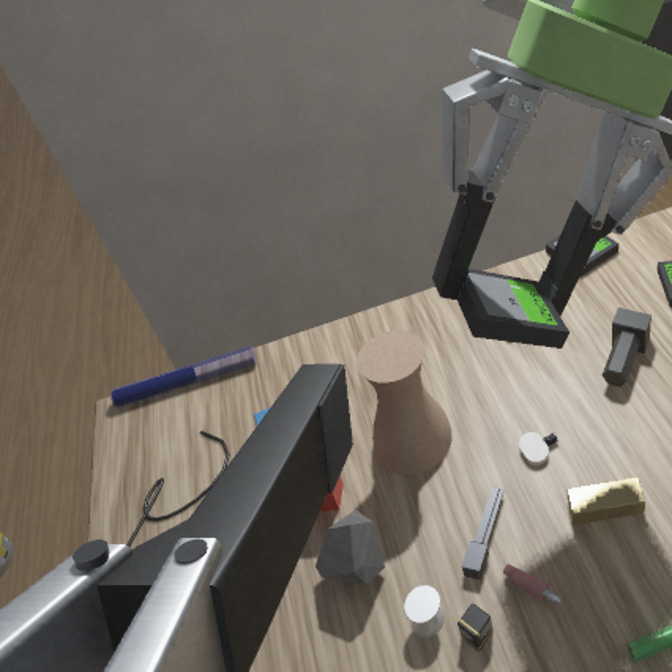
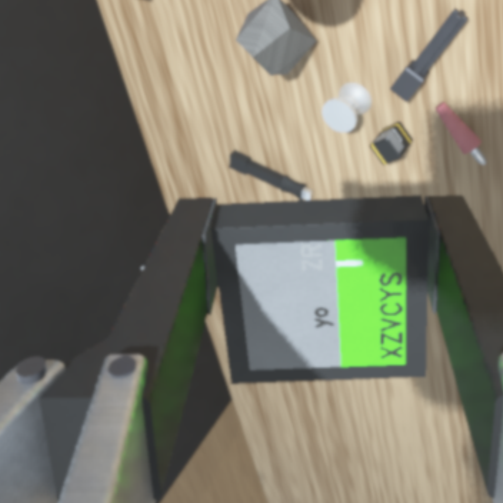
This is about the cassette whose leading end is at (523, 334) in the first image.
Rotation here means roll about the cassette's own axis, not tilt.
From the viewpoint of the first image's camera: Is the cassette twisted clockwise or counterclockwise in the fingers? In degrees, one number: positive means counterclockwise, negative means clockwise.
0
